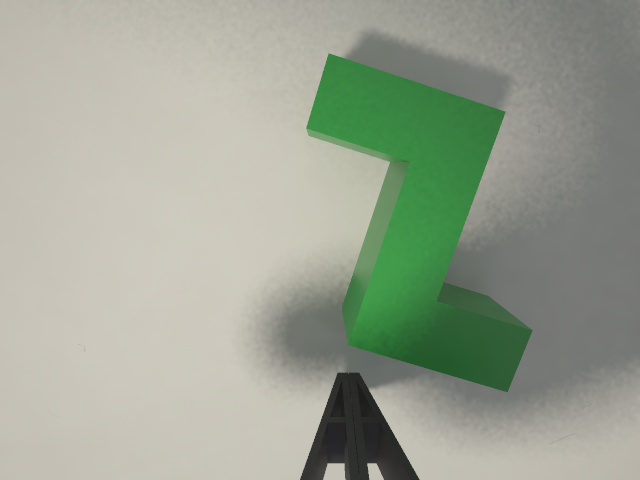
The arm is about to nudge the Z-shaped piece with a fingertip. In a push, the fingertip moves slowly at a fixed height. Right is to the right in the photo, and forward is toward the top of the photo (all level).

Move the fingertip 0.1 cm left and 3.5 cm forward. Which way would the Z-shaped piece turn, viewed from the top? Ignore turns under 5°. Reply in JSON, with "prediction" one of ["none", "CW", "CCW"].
{"prediction": "CW"}

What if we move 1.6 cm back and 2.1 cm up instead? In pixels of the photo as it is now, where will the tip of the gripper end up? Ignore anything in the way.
(350, 477)

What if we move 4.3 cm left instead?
(218, 390)

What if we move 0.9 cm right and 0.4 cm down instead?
(372, 385)

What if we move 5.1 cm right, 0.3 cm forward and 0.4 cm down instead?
(497, 376)
